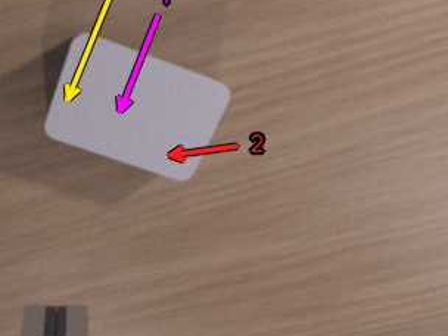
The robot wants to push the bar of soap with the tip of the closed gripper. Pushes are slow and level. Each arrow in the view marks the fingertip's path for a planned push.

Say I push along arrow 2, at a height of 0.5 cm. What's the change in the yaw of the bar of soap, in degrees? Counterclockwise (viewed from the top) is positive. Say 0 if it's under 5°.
-14
